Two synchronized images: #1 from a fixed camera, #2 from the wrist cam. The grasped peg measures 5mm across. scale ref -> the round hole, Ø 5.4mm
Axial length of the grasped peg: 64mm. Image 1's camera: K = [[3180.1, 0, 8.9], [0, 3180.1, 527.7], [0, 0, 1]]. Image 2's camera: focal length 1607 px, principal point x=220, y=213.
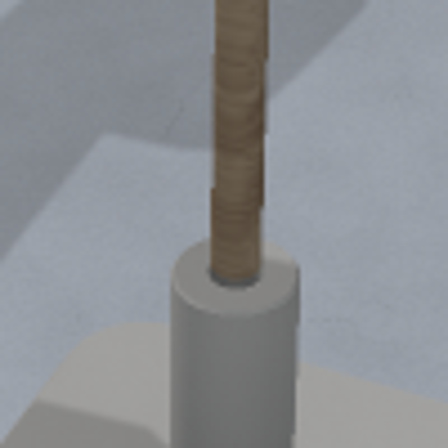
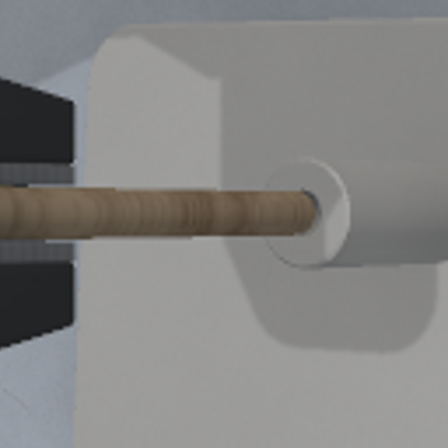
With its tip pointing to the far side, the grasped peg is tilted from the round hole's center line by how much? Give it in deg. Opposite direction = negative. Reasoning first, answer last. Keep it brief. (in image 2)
Tip at x=296, y=213
30 mm back along its center line: x=115, y=213
If it were straight, that would be at x=115, y=213
The difference has a component of 0.0 px to the far side
At about 7.3 px/mm, that's 0.0 / 7.3 = 0.0 mm
Its rear end leans asin(0.0 / 30) = 0° that way
Final answer: 0
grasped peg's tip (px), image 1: x=235, y=263
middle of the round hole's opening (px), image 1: x=235, y=272
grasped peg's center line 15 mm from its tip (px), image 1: x=238, y=138
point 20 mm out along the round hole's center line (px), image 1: x=239, y=104
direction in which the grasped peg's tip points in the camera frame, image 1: [0.03, 0.74, 0.67]
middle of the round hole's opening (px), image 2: x=302, y=213
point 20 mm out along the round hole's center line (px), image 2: x=187, y=213
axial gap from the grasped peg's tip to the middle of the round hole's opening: 1.0 mm
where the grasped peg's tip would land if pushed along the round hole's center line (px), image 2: x=302, y=213
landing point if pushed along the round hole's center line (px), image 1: x=235, y=272
